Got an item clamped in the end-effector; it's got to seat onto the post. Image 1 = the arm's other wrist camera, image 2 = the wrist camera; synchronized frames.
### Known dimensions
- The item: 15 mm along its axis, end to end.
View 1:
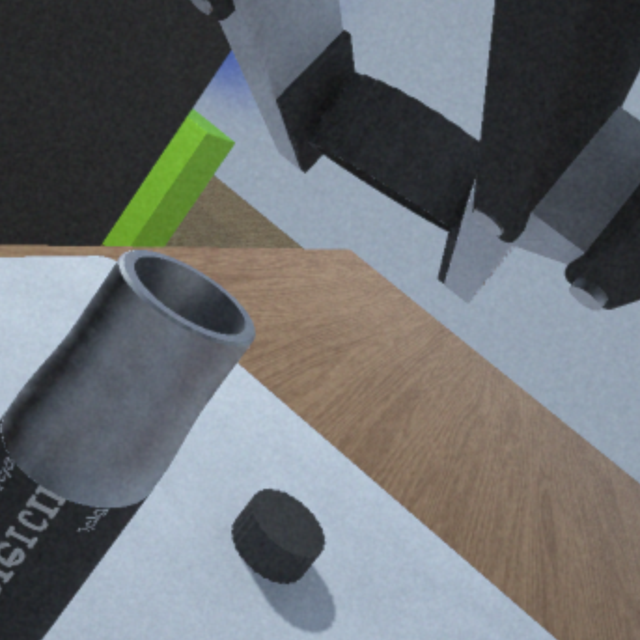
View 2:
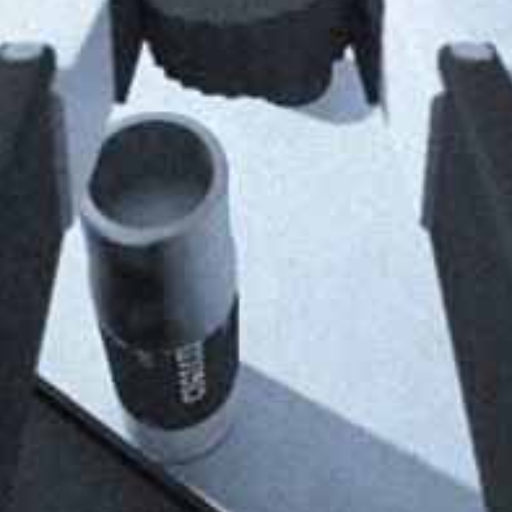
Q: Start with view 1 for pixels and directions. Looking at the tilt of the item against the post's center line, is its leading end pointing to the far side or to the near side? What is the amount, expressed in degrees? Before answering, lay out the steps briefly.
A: If it were straight, the item would be seen about 86° from end-on
It's seen about 93° from end-on
Its tail end leans 93 - 86 = 7° to the far side, so its leading end points to the near side
Answer: Near side, 7°
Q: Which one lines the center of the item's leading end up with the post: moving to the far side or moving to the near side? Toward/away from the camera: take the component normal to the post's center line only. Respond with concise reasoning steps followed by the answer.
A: View 1: leading end at (387, 192), post at (192, 294)
View 2: leading end at (252, 23), post at (150, 171)
Let g be the gap along the axis, d the offset away from view 1's camera, and s the offset to the right in view 1
s ≈ 20.1 mm
In view 1 it looks 37.5 mm out along the axis: 0.94 g + 0.35 d - 0.03 s = 37.5
In view 2 it looks 21.6 mm out along the axis: 0.58 g + 0.81 d + 0.1 s = 21.6
Solving: g = 43.0 mm, d = -6.6 mm
Answer: Far side
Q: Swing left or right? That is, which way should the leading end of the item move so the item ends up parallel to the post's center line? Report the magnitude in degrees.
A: Left, 5°
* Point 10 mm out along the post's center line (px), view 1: (218, 257)
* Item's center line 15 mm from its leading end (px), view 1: (427, 127)
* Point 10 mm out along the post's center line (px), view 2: (146, 141)
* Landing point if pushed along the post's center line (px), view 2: (251, 169)
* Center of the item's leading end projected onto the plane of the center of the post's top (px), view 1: (265, 357)
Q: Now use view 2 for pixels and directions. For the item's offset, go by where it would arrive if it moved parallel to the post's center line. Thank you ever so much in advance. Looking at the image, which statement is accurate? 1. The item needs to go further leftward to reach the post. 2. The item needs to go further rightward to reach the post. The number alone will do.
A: 1
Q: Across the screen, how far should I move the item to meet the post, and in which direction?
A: 21.0 mm to the left
